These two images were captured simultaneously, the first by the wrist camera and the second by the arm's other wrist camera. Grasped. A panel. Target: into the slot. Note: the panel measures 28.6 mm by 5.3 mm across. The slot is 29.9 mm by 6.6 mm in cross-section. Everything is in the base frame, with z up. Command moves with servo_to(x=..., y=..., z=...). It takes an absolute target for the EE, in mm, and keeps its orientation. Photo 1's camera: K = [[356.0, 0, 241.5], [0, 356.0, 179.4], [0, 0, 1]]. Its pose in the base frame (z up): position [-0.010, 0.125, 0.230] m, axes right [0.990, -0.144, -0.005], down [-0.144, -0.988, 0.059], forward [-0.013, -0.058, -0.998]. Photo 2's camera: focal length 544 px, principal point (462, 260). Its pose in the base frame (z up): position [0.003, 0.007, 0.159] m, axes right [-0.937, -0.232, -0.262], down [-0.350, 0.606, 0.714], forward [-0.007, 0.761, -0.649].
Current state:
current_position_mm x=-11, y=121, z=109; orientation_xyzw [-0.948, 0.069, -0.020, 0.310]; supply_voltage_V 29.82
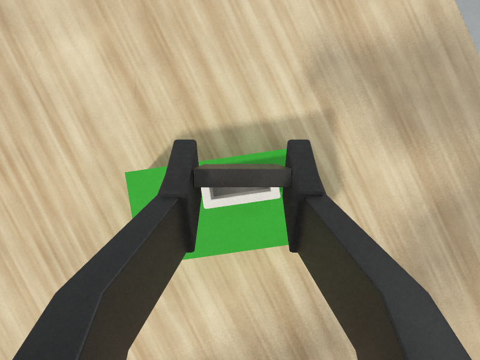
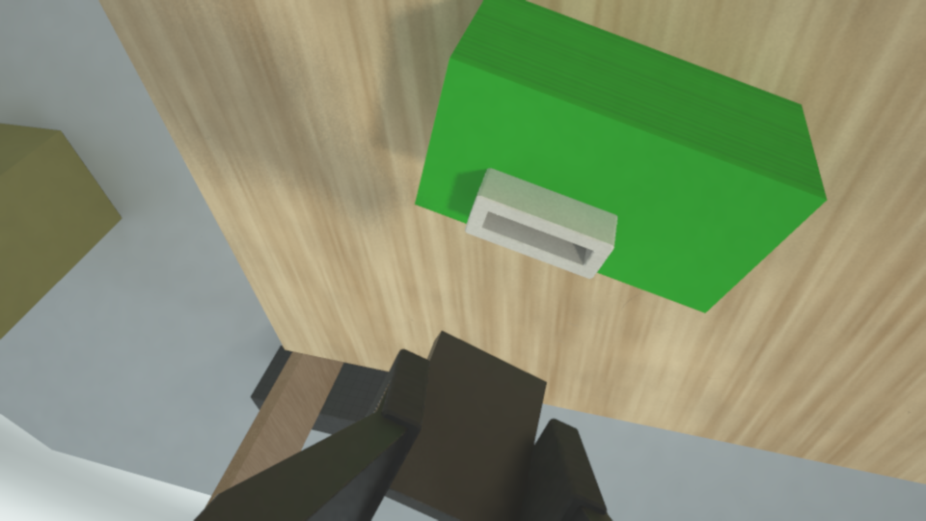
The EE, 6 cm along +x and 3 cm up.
servo_to(x=49, y=121, z=139)
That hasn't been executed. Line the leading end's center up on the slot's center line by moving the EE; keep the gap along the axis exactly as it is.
servo_to(x=-13, y=111, z=109)
